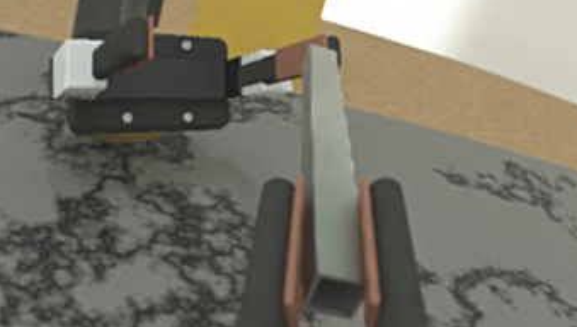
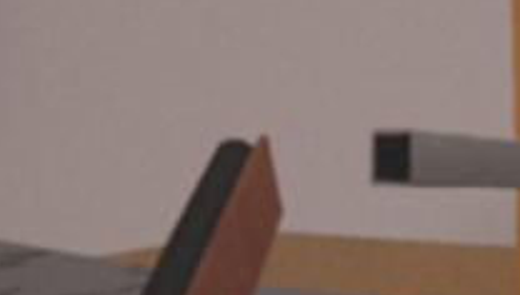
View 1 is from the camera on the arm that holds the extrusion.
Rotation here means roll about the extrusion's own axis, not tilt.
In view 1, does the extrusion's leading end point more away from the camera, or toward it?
away
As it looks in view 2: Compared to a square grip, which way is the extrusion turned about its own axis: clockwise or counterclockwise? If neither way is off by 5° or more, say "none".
counterclockwise
